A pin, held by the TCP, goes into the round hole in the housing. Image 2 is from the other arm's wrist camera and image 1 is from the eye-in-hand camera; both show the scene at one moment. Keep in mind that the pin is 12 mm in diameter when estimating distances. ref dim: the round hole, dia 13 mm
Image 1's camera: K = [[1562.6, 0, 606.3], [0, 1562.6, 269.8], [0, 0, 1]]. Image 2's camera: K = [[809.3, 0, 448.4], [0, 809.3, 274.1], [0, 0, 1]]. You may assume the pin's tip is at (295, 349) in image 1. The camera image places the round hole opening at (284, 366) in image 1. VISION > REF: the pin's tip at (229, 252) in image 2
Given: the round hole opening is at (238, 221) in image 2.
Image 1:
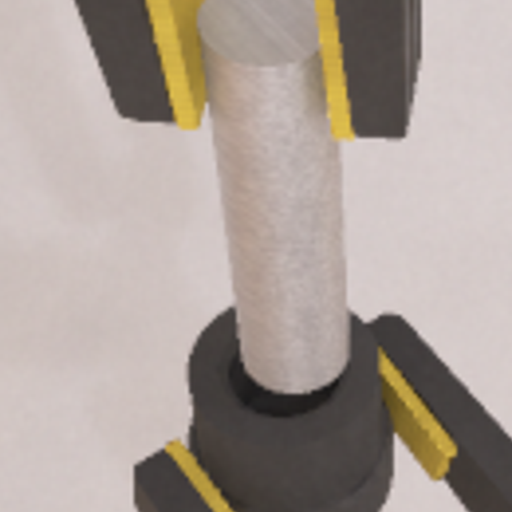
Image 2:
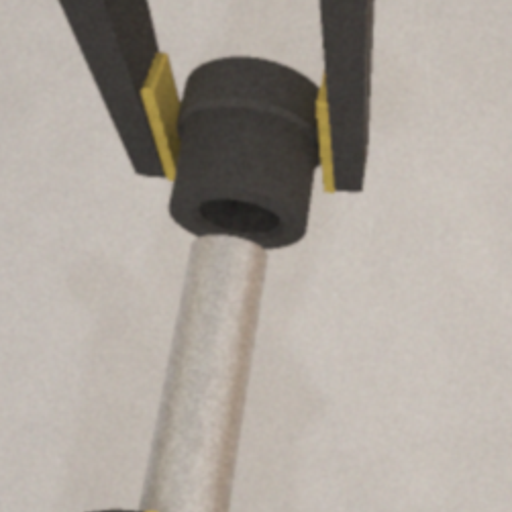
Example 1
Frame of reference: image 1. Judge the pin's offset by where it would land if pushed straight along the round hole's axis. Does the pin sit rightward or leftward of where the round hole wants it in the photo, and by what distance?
Rightward, 1.4 mm
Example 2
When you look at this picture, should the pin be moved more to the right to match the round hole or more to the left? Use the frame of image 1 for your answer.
left
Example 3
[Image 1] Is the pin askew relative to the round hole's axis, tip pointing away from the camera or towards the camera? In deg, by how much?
0 deg
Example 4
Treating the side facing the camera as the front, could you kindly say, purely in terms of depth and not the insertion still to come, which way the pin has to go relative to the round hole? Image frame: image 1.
Toward the back
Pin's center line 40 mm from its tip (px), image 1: (273, 98)
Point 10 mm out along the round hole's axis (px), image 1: (280, 315)
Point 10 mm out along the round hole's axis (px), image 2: (228, 277)
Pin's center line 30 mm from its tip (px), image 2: (196, 442)
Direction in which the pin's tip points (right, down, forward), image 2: [0.05, -0.92, 0.39]
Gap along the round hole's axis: 7.0 mm
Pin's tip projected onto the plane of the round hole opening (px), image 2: (236, 212)
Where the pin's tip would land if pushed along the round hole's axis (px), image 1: (298, 384)
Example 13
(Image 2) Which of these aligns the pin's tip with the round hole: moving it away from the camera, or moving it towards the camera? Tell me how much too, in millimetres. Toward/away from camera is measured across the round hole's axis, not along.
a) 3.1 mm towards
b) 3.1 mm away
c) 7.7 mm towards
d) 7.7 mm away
b
